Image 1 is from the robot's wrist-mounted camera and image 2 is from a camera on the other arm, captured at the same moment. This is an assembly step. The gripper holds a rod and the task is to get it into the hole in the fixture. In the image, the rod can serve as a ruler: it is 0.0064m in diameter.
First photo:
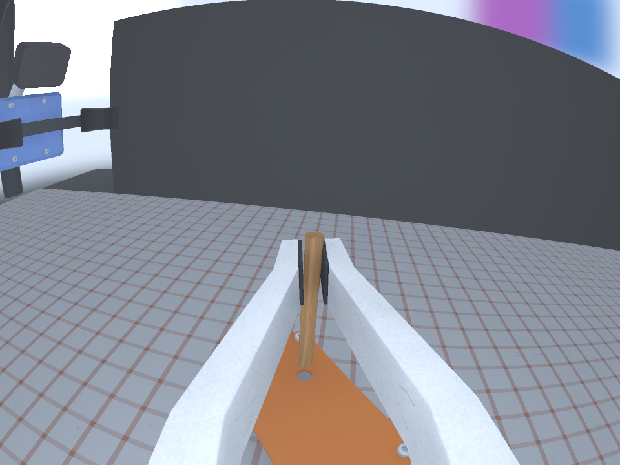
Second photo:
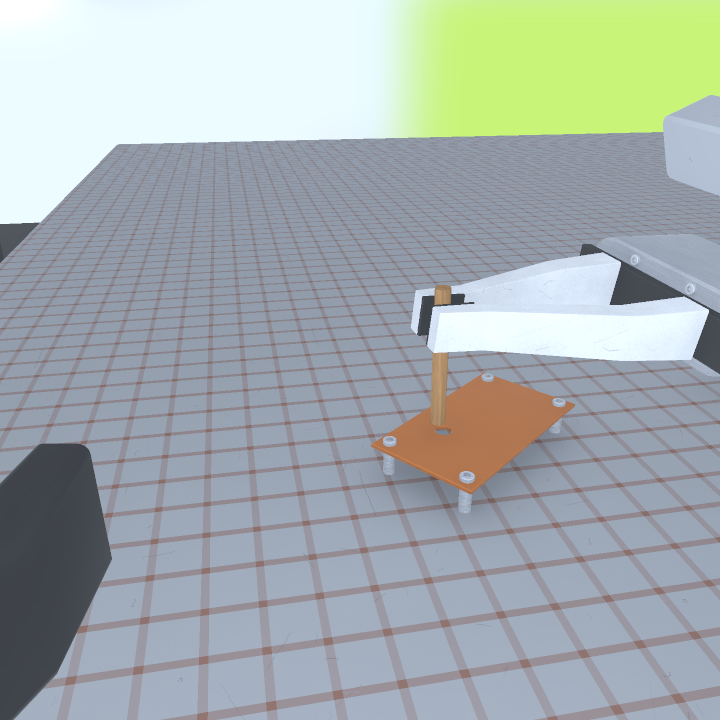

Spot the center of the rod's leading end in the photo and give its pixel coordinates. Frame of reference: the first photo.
(304, 362)
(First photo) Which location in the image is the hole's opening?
(304, 374)
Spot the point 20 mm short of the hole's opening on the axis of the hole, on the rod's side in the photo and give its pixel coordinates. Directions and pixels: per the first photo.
(307, 342)
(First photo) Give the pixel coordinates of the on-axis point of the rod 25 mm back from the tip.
(308, 317)
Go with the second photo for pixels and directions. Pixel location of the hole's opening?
(443, 430)
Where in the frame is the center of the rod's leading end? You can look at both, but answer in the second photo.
(437, 421)
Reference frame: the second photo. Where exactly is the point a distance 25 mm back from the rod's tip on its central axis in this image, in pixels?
(439, 369)
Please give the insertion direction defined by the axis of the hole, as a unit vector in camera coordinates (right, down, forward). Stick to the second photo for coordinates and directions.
[0.00, 0.91, 0.42]
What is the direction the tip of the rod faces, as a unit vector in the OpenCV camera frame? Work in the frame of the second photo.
[0.02, 0.90, 0.44]
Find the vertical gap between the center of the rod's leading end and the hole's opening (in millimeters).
5
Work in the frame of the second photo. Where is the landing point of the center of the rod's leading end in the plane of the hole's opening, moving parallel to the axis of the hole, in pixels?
(437, 431)
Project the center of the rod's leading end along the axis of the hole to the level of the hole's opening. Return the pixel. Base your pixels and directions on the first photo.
(304, 369)
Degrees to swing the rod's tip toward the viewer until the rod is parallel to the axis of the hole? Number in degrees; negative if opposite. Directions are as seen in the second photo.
1
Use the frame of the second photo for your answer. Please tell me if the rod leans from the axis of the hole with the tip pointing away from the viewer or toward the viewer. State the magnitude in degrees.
1 degree away
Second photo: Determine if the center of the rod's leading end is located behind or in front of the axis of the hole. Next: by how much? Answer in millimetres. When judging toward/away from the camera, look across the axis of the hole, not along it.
2 mm in front
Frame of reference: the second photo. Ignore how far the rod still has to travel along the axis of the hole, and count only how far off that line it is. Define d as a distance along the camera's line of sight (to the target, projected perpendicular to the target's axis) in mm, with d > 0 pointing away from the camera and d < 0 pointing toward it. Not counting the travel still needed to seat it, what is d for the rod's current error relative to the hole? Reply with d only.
-2
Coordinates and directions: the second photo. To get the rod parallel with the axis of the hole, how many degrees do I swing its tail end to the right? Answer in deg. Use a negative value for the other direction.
1
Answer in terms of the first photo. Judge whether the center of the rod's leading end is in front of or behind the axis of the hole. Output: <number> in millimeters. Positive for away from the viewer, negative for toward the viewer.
3
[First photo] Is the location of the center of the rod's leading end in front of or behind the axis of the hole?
Behind
